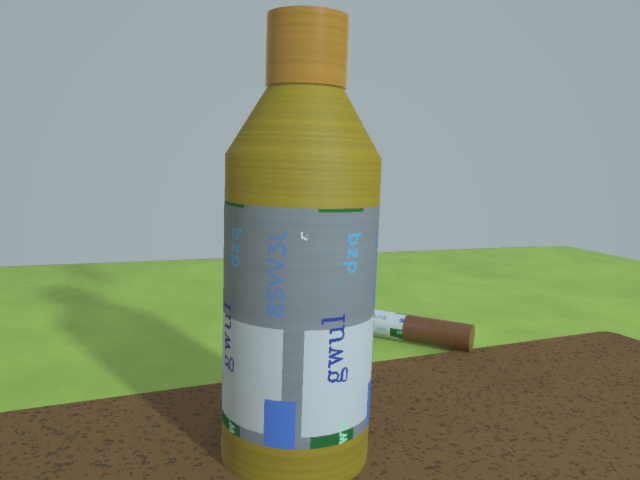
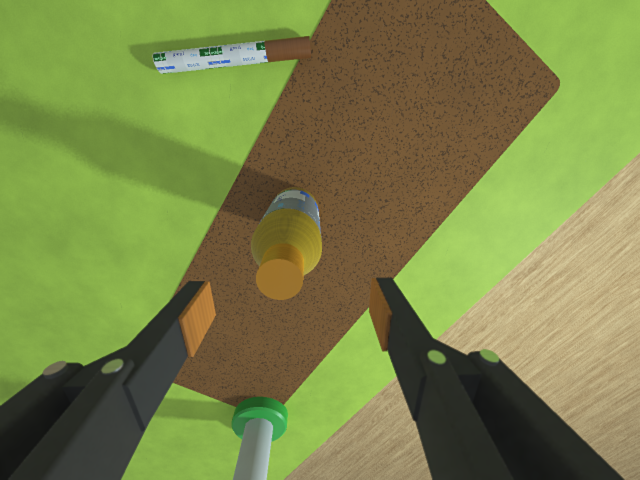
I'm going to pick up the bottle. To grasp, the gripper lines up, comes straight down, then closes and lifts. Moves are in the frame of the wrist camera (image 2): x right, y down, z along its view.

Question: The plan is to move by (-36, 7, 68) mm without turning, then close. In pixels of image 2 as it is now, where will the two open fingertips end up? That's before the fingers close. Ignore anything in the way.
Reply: (203, 286) and (303, 284)

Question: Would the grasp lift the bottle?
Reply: No.
